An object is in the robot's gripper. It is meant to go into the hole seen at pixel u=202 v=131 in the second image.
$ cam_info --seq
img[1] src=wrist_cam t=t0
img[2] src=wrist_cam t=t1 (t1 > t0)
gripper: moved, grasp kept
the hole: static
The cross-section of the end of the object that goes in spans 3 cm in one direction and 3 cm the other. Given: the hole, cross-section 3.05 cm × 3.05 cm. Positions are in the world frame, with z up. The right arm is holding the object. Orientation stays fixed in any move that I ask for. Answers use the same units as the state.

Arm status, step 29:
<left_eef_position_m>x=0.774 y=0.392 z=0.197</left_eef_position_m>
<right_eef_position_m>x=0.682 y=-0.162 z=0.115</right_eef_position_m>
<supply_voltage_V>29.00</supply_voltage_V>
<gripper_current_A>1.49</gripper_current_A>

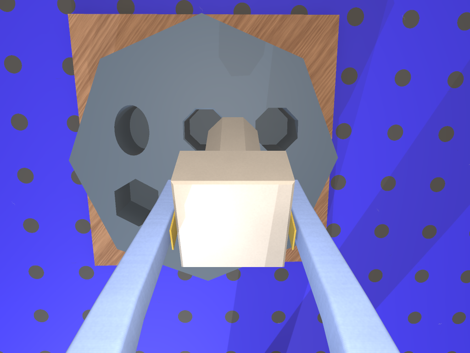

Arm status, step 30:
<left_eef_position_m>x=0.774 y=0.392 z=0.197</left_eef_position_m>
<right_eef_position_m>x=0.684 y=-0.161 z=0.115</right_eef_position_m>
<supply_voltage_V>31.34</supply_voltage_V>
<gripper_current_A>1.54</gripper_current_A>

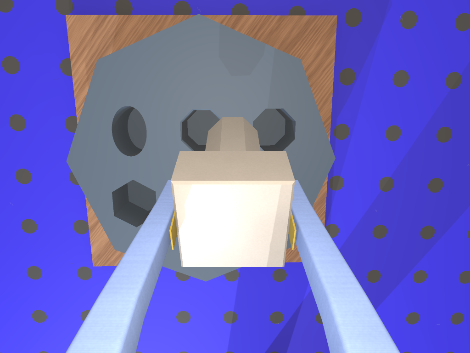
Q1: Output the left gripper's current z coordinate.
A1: 0.197
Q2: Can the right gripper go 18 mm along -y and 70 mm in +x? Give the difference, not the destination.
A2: x=0.070 y=-0.018 z=0.000
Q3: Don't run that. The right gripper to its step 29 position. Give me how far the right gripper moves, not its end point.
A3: x=-0.002 y=-0.001 z=0.000
